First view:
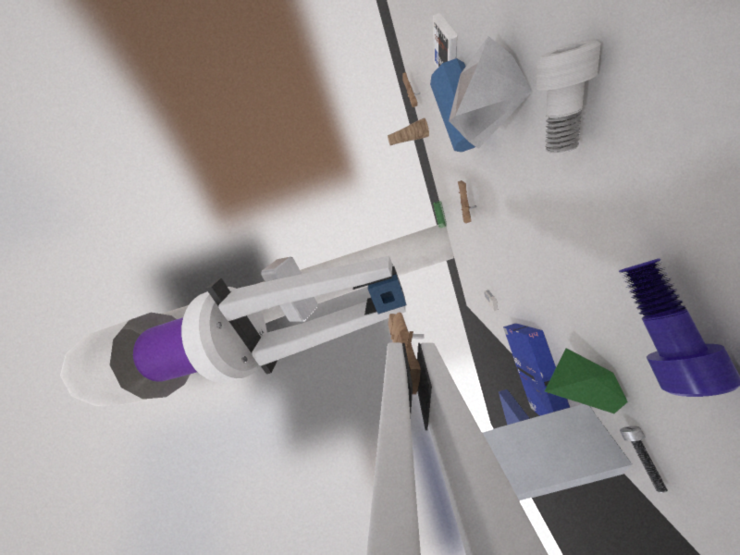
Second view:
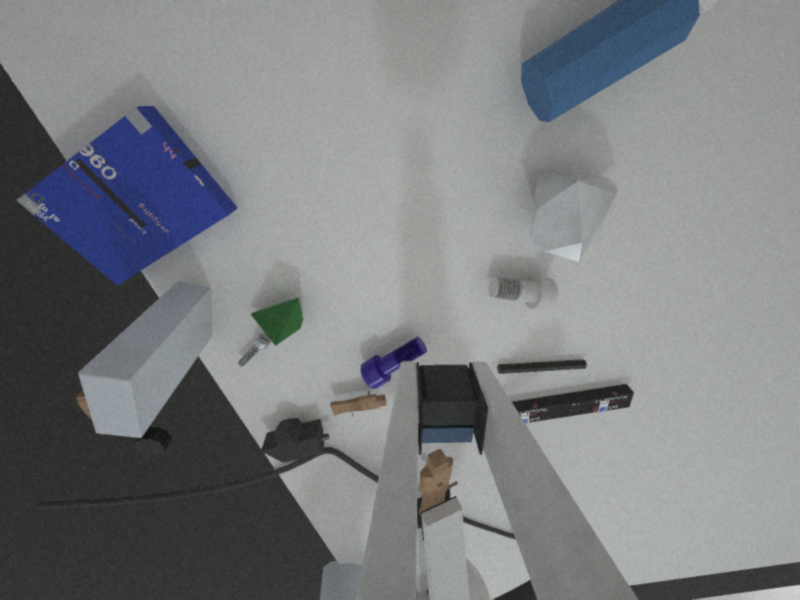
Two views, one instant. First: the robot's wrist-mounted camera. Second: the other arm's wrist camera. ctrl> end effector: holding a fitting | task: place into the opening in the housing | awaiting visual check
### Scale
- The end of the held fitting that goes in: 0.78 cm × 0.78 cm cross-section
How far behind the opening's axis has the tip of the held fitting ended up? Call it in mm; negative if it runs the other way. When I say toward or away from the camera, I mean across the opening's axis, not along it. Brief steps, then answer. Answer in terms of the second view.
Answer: The second view: leading end at (438, 457), opening at (442, 422)
The first view: leading end at (395, 319), opening at (387, 297)
Let g be the gap along the axis, d the offset away from the second view's camera, and s the offset to the right in the second view
s ≈ -0.5 mm
In the second view it looks 15.9 mm out along the axis: 0.66 g - 0.75 d = 15.9
In the first view it looks 2.3 mm across the axis (right is positive): 0.92 d - 0.39 s = 2.3
Solving: g = 26.7 mm, d = 2.3 mm
Final answer: 2.3
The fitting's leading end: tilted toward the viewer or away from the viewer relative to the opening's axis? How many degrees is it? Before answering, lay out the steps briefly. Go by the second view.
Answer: Leading end at (438, 457)
30 mm back along its center line: (434, 491)
If it were straight, that would be at (434, 495)
The difference has a component of 3.5 px away from the viewer
At about 1.92 px/mm, that's 3.5 / 1.92 = 1.8 mm
Its tail end leans asin(1.8 / 30) = 3° that way, so its leading end points toward the viewer
Final answer: Toward, 3 degrees
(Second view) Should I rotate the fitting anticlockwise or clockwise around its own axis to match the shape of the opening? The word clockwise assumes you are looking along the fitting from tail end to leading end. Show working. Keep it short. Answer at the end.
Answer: Across its leading end, its midline runs from (431, 461) to (445, 454)
Matched to the opening, that would run from (429, 458) to (446, 457)
So it's rolled about 26° clockwise
Final answer: Anticlockwise
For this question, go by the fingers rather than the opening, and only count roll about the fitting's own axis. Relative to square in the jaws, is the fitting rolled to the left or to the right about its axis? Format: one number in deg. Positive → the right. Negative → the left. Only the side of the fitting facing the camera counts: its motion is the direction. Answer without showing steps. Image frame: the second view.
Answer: 6
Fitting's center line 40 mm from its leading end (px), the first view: (409, 366)
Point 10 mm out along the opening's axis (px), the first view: (388, 305)
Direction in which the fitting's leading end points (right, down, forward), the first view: [-0.08, -0.41, 0.91]
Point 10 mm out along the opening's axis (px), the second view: (441, 437)
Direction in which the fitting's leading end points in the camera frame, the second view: [0.01, -0.84, -0.54]
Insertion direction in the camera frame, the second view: [0.00, -0.88, -0.48]
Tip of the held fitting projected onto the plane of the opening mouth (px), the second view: (441, 417)
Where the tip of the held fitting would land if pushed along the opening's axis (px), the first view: (391, 296)
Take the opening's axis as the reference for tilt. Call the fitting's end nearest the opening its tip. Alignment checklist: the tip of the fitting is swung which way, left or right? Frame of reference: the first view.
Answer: left
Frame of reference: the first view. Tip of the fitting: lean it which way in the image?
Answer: Right
